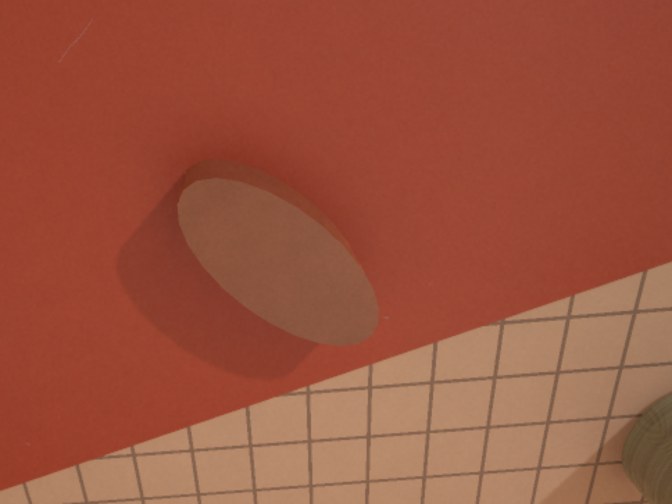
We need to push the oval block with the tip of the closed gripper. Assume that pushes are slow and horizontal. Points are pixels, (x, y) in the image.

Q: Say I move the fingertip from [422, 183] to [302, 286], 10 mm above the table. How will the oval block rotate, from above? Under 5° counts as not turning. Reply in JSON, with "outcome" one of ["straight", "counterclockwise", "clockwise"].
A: {"outcome": "clockwise"}
